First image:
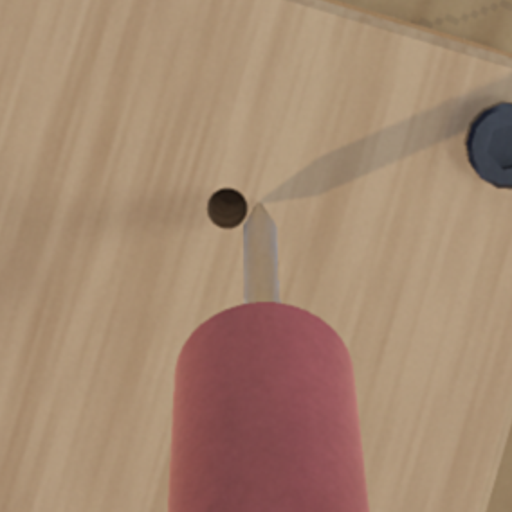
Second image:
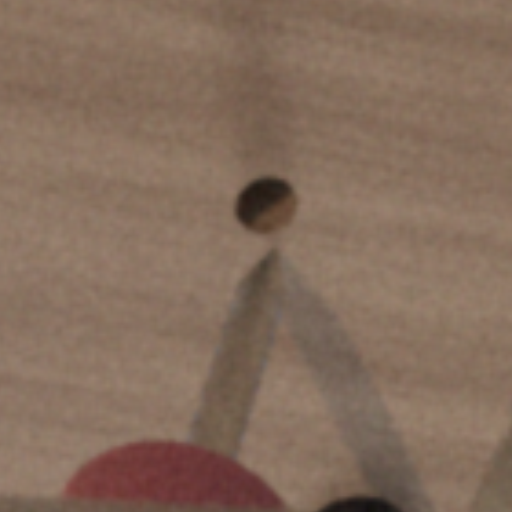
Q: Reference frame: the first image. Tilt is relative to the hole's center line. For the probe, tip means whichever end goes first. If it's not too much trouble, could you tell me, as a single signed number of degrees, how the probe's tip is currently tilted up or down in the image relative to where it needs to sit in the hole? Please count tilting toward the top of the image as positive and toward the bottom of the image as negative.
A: +22°

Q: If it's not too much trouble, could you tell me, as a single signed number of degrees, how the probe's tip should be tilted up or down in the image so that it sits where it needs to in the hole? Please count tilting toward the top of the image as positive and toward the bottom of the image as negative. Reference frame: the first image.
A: -22°

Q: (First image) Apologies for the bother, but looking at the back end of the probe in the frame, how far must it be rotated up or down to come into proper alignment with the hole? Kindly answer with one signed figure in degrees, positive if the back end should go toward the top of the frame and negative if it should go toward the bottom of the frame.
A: +22°

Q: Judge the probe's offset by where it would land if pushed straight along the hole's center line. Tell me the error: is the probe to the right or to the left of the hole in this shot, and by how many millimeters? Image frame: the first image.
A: To the right, 2.1 millimeters
